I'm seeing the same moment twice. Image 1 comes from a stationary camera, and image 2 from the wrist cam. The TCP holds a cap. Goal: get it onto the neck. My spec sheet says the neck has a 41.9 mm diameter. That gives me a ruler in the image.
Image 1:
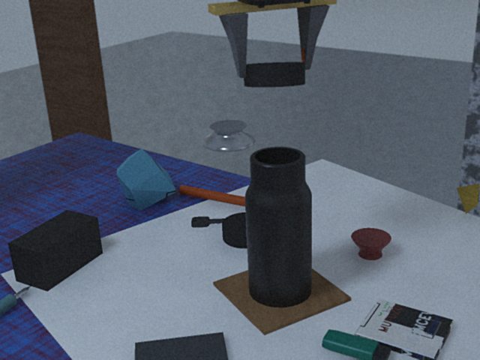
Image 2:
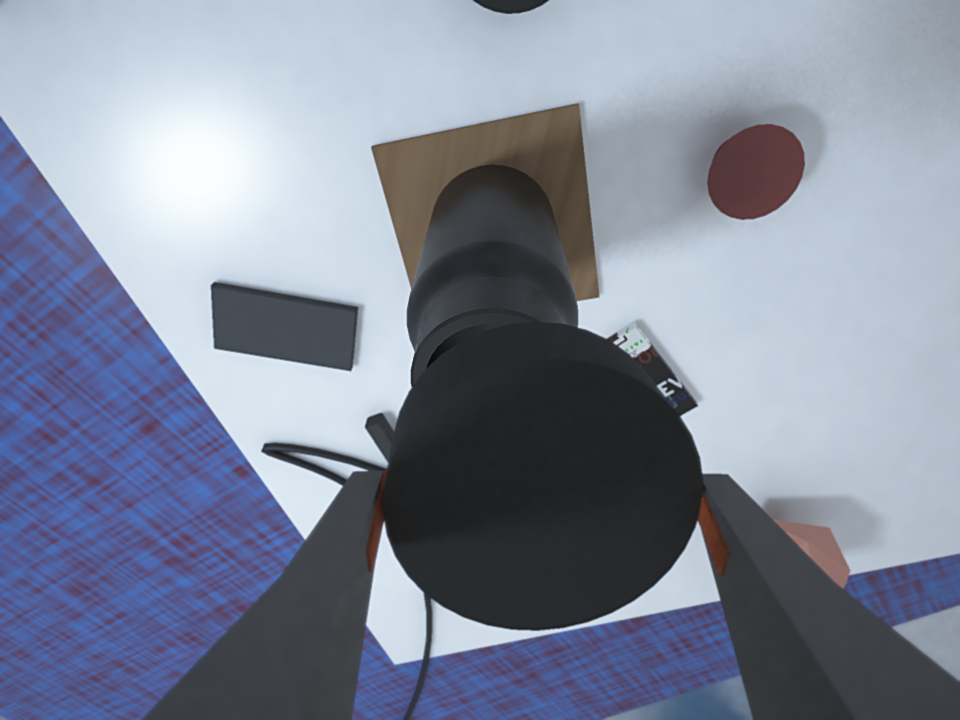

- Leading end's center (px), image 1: [274, 84]
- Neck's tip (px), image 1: [277, 155]
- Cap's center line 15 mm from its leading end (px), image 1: [274, 64]
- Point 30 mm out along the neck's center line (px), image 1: [276, 117]
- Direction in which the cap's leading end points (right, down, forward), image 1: [0.04, 0.97, 0.22]
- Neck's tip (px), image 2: [492, 383]
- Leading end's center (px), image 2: [530, 451]
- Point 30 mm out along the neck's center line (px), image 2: [491, 462]
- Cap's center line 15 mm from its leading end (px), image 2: [543, 504]
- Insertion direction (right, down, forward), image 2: [0.01, -0.52, 0.85]
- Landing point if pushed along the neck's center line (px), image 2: [519, 315]
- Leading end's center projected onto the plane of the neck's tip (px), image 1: [275, 146]
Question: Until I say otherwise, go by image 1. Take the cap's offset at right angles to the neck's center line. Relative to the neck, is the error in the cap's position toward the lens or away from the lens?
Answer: Away from the lens
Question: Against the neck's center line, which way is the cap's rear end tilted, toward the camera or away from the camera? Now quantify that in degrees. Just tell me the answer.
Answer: Away, 11°
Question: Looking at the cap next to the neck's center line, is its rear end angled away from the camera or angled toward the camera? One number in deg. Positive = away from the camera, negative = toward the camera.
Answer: +11
